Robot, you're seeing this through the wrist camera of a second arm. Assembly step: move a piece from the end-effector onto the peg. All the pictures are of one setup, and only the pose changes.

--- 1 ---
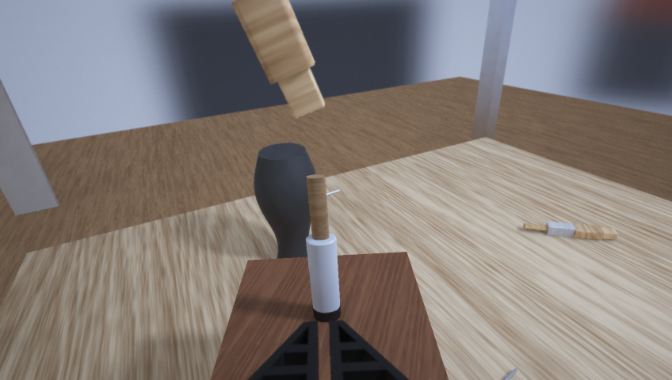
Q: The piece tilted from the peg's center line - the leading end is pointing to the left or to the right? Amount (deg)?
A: Right, 19.8°
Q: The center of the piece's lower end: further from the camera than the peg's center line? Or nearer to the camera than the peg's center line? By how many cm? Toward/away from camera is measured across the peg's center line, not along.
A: 0.00 cm
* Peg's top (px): (315, 176)

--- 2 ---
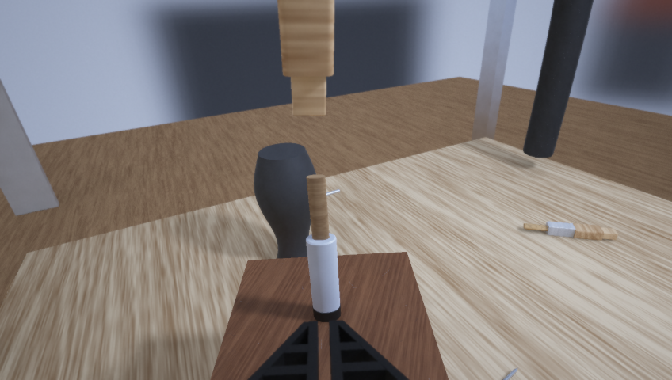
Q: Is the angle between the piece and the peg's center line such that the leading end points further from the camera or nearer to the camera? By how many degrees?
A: Further, 10.5°
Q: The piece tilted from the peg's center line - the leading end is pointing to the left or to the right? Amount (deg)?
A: Left, 2.9°
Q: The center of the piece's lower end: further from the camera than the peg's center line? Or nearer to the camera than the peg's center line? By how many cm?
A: Nearer, 0.33 cm
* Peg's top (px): (315, 176)

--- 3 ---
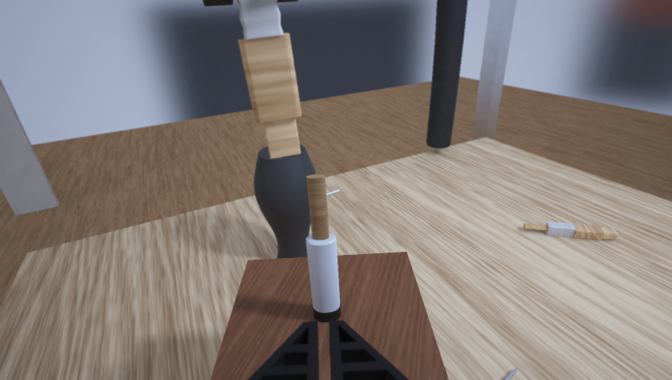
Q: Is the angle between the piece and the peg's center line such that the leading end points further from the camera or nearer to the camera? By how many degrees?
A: Nearer, 0.9°
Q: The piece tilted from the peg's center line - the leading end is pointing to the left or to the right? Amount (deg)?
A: Right, 3.2°
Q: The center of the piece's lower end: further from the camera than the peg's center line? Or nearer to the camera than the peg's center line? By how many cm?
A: Nearer, 0.15 cm
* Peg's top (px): (315, 176)

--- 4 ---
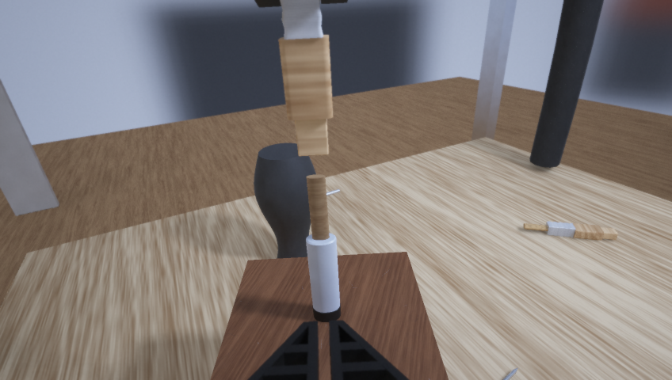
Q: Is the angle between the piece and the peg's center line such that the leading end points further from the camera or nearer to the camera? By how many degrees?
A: 0.0°
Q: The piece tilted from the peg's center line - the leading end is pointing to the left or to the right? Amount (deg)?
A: 0.0°
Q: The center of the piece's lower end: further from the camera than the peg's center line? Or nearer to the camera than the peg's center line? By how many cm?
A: 0.00 cm
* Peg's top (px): (315, 176)

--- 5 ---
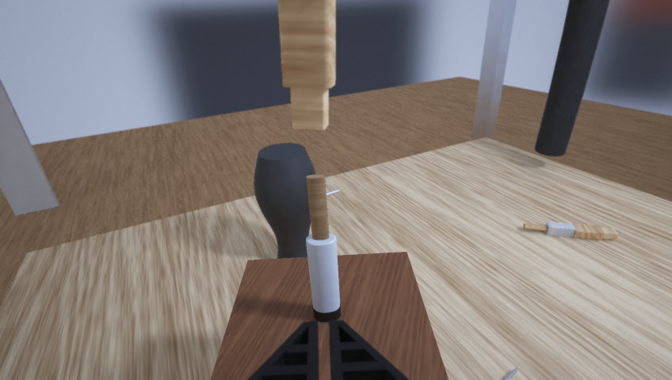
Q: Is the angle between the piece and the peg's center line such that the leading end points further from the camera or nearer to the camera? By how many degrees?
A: Nearer, 1.5°
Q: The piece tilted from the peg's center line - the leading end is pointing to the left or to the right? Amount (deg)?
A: Left, 3.2°
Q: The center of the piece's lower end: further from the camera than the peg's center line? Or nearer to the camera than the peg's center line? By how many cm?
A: Nearer, 0.72 cm
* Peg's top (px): (315, 176)

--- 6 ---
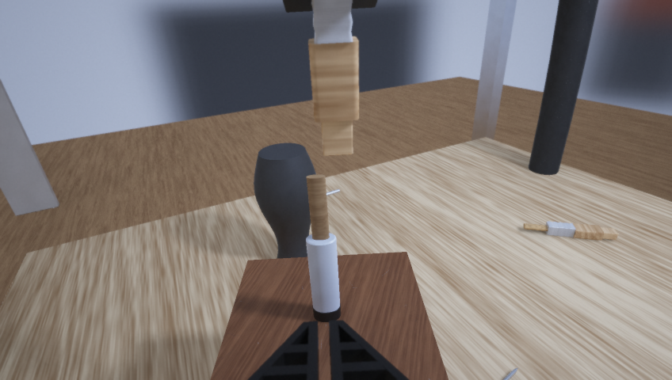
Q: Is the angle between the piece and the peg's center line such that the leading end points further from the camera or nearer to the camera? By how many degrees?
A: Further, 4.4°
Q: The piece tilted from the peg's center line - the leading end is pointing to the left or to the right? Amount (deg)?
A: Left, 0.2°
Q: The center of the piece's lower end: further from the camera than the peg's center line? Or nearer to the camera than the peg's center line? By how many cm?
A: Further, 0.26 cm
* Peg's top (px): (315, 176)

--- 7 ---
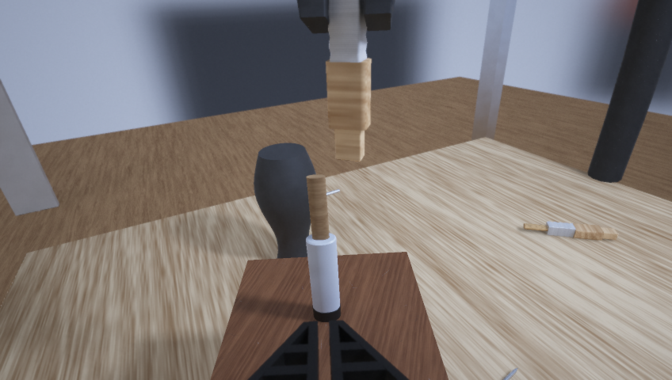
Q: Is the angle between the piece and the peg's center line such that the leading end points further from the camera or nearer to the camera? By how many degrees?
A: Further, 0.1°
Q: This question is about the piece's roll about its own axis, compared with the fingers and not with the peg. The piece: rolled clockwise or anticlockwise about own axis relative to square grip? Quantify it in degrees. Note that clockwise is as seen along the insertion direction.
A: Clockwise, 10.0°
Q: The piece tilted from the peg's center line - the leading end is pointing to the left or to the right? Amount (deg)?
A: Left, 0.9°
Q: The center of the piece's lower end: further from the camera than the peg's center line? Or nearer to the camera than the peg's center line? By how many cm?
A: Further, 1.88 cm
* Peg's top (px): (315, 176)

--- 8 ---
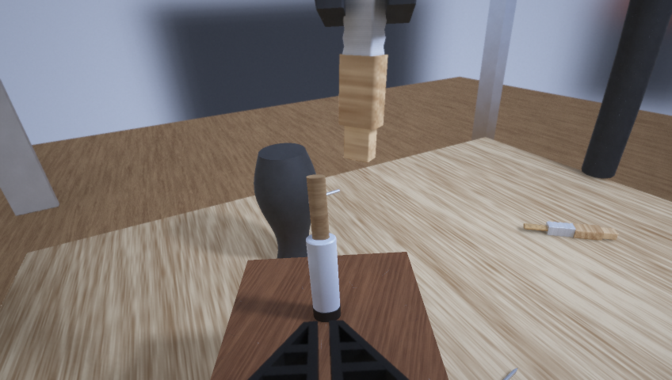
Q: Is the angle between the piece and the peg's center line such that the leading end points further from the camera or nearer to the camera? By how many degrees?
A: Nearer, 2.8°
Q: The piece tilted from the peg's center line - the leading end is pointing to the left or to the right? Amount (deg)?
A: Left, 3.4°
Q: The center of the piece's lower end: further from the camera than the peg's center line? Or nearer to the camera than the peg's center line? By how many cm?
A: Further, 1.11 cm
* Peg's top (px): (315, 176)
